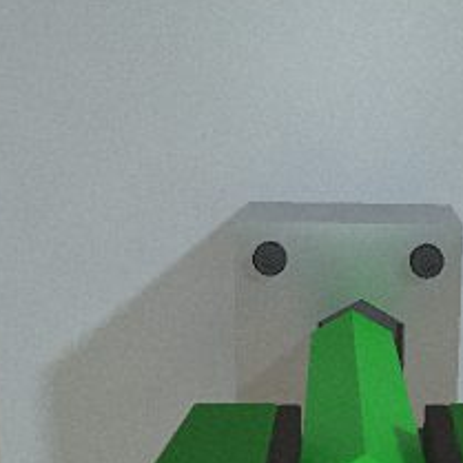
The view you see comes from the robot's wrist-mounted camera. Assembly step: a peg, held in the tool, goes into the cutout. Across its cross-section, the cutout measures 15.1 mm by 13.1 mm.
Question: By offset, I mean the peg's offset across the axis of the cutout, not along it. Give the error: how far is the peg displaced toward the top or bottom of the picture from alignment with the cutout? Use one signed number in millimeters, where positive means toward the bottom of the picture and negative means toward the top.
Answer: +1.0 mm
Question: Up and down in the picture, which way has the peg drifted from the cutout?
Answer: Down
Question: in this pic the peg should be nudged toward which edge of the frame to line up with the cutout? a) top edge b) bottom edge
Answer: a
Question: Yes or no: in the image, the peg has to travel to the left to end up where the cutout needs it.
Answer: No
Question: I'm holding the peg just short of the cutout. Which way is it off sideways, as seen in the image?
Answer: Left.
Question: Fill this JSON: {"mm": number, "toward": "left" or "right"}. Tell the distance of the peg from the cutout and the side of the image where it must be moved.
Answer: {"mm": 1.4, "toward": "right"}
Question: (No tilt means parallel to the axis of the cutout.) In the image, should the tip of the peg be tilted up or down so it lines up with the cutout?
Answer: up
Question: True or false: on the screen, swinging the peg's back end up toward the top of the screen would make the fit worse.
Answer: True
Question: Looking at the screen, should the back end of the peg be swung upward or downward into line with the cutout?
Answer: downward
